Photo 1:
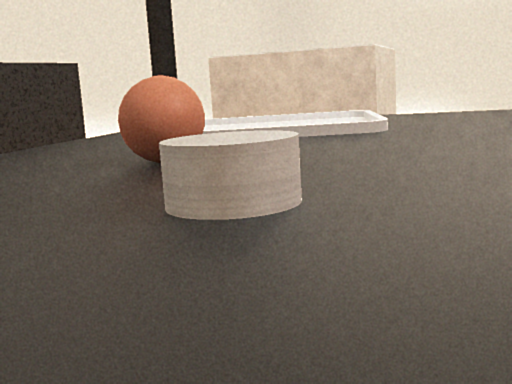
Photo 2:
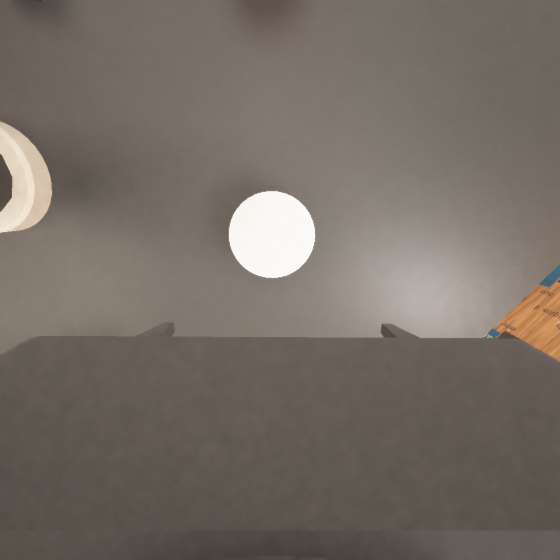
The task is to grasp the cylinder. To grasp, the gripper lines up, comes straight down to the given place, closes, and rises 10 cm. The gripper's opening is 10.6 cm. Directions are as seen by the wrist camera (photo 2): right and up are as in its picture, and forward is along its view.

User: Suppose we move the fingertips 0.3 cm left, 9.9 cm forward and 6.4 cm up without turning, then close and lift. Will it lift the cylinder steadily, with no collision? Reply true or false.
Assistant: true

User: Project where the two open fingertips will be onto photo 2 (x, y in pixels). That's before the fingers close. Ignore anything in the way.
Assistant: (215, 234) and (335, 235)

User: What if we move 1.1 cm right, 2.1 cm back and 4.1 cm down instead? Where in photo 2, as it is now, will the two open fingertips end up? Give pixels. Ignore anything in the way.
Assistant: (181, 429) and (424, 430)

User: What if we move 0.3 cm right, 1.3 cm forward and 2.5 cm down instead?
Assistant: (189, 367) and (377, 367)

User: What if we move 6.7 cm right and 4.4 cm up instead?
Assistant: (304, 240) and (510, 242)

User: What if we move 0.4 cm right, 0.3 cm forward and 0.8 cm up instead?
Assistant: (185, 311) and (387, 312)

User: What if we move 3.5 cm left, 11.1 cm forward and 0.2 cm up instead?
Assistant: (183, 303) and (298, 304)

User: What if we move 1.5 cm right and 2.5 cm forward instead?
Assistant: (215, 319) and (390, 320)

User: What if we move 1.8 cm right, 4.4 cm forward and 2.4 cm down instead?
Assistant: (226, 350) and (382, 351)

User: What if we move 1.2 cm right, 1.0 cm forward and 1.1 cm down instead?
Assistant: (204, 343) and (396, 344)
